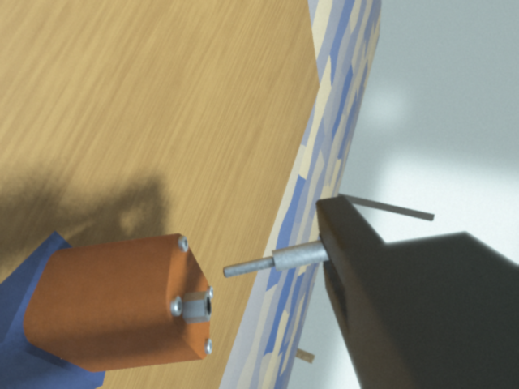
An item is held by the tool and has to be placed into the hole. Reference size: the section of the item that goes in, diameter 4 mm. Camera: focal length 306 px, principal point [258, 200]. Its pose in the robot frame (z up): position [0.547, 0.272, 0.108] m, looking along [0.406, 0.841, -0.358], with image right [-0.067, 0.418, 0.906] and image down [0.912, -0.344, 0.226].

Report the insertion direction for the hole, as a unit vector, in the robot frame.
[0.21, -0.42, -0.88]
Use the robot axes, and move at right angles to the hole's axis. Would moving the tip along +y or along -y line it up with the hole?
-y
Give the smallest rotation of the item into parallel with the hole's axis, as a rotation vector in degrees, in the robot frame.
[5, 3, 0]
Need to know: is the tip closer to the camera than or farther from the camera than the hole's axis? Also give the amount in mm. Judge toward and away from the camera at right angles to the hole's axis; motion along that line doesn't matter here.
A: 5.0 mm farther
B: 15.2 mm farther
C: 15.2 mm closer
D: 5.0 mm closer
D
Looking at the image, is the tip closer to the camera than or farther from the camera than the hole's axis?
Closer
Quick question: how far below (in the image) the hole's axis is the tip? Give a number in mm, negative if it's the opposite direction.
-10.5
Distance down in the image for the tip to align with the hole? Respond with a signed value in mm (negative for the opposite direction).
10.5
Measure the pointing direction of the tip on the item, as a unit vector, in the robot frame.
[0.25, -0.51, -0.82]
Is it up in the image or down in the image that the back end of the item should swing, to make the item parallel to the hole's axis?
Down
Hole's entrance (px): [208, 305]
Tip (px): [223, 272]
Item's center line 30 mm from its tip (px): [307, 253]
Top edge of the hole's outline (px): [208, 299]
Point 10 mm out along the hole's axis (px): [236, 302]
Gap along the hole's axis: 7.4 mm
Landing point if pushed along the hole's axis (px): [202, 275]
